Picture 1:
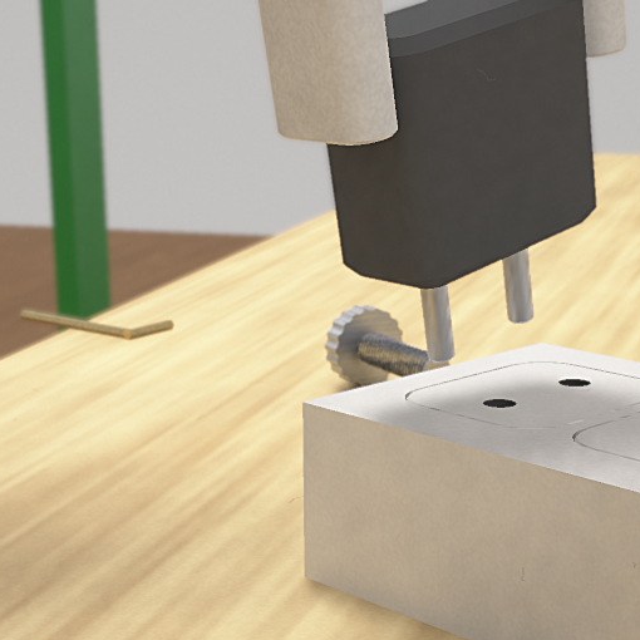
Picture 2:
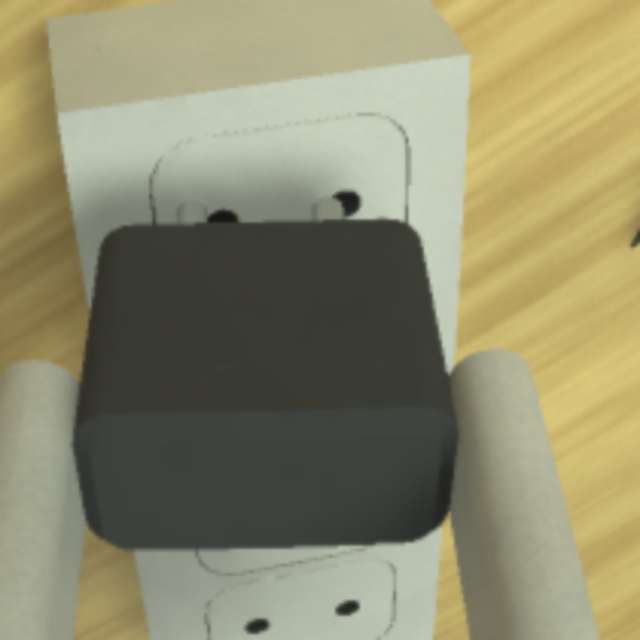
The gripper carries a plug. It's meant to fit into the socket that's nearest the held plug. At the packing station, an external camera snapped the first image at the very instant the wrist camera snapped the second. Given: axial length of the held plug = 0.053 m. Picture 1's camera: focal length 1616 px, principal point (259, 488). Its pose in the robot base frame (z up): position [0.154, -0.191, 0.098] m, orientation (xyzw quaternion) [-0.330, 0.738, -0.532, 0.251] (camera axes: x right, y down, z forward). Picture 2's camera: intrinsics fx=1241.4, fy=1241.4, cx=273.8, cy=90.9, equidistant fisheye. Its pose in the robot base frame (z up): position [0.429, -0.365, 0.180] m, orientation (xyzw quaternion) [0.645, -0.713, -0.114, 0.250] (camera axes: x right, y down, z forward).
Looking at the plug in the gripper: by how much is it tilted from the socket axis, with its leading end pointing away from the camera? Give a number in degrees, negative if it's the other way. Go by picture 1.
8
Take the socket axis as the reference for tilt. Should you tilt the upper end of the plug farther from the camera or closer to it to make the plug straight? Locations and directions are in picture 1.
farther
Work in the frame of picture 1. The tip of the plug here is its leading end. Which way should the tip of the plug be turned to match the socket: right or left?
Left
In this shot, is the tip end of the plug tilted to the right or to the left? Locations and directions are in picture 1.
It's tilted to the right.
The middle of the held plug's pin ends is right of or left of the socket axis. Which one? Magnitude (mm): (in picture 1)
Left, 9.3 mm
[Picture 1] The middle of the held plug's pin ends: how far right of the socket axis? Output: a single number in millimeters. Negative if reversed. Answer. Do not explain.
-9.3
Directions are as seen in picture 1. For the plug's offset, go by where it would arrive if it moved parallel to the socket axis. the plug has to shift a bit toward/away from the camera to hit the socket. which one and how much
toward, 1.2 mm
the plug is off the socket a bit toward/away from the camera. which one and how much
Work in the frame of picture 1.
away, 1.2 mm
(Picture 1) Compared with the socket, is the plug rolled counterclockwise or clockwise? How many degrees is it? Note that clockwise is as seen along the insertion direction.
Clockwise, 2°
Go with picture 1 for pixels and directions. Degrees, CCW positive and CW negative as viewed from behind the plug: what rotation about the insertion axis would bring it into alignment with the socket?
2°
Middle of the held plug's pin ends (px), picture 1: (482, 339)
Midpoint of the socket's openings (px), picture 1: (537, 392)
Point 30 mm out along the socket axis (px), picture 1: (544, 209)
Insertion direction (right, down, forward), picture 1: [0.02, 0.95, 0.31]
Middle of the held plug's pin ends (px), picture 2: (259, 209)
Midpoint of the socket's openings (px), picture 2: (283, 214)
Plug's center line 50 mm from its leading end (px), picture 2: (266, 474)
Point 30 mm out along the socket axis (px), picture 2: (332, 342)
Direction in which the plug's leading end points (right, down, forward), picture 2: [-0.02, -0.51, 0.86]
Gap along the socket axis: 8.6 mm
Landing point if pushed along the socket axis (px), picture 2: (247, 176)
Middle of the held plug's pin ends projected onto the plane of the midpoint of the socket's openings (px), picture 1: (481, 389)
